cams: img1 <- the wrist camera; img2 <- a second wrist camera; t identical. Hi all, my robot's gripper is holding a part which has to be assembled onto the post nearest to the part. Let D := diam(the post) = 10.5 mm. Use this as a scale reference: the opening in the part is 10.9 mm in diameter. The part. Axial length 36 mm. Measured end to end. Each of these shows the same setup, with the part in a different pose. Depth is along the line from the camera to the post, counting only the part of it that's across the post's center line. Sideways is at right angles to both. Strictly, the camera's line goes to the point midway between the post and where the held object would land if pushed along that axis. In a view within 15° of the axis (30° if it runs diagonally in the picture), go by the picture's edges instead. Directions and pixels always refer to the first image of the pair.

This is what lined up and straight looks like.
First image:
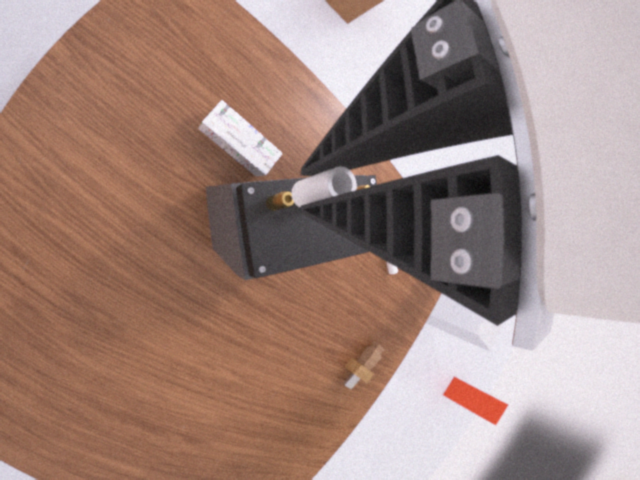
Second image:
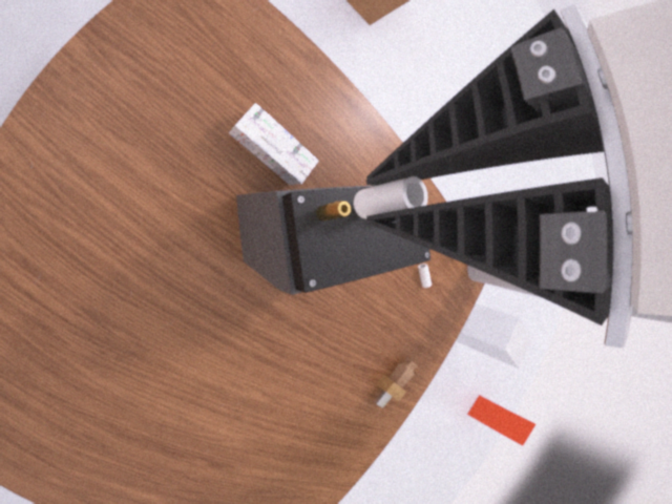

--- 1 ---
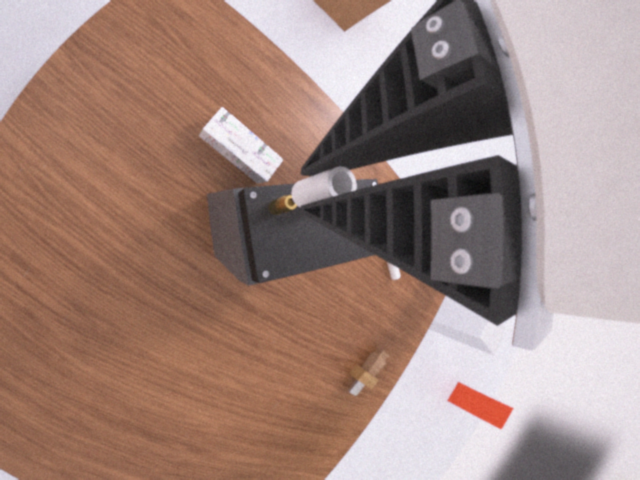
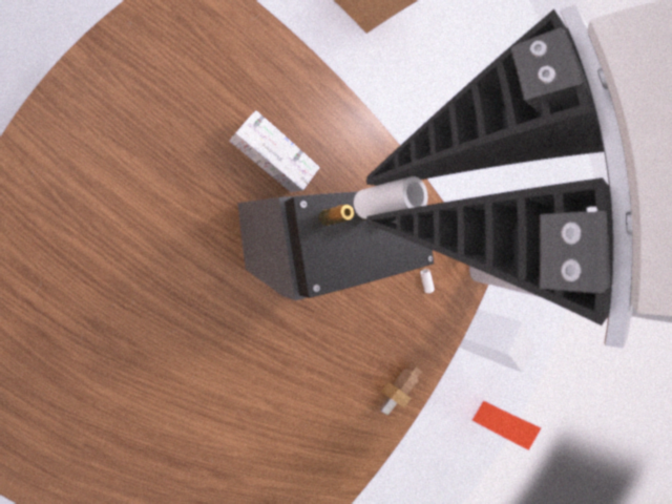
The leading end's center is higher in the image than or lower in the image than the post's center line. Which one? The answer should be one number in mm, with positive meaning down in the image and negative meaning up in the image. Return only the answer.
-2

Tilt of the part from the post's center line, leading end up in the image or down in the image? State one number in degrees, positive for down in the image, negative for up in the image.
-2

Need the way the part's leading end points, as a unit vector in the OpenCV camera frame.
[-0.49, 0.00, 0.87]

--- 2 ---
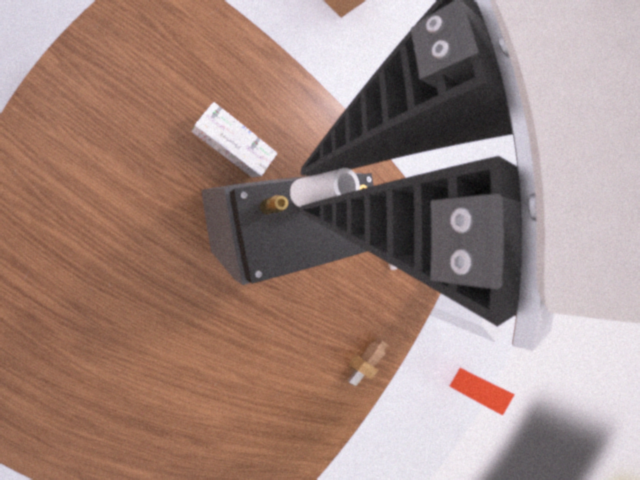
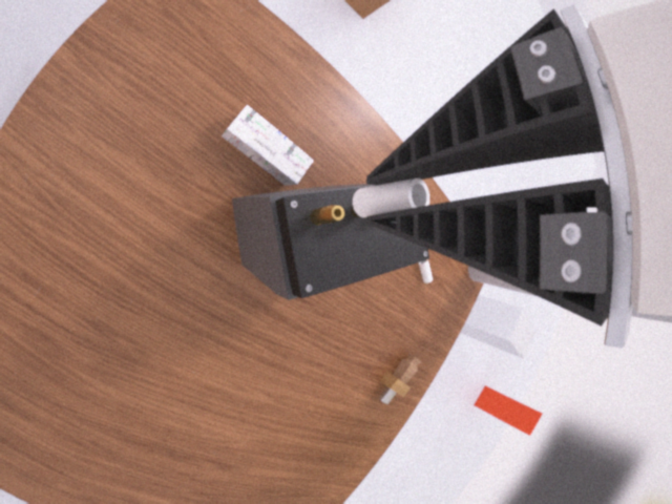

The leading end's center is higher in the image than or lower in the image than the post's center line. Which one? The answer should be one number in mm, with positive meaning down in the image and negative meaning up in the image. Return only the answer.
-2

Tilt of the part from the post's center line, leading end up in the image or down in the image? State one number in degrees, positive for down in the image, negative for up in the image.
-3

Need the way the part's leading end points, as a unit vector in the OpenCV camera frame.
[-0.58, -0.02, 0.82]

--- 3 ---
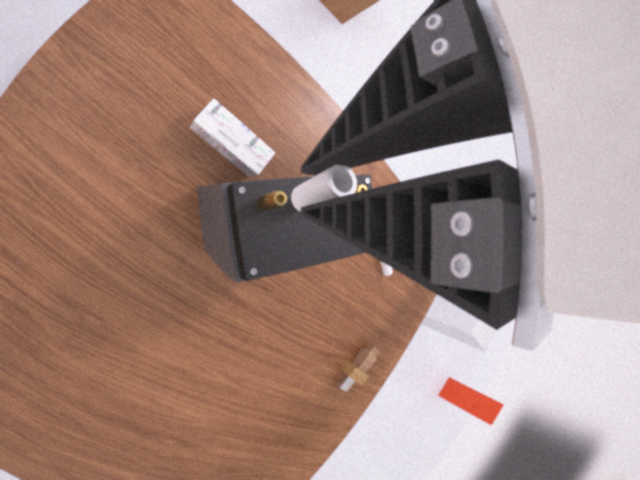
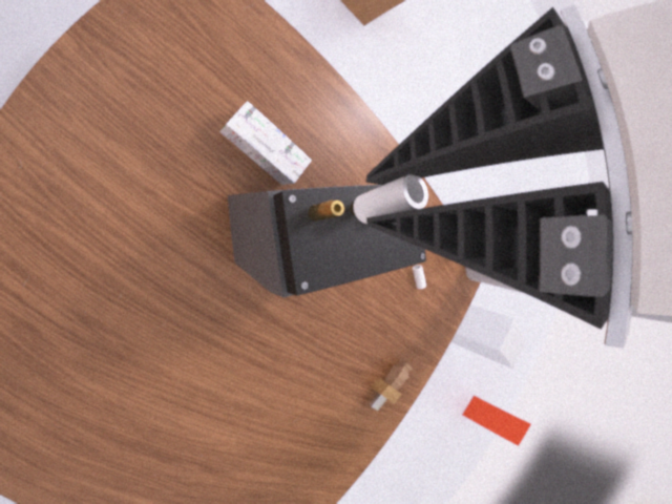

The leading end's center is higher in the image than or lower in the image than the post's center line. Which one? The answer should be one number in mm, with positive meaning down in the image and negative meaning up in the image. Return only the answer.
4

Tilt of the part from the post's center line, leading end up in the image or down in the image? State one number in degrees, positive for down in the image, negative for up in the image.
6

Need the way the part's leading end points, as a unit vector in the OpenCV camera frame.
[-0.50, 0.11, 0.86]
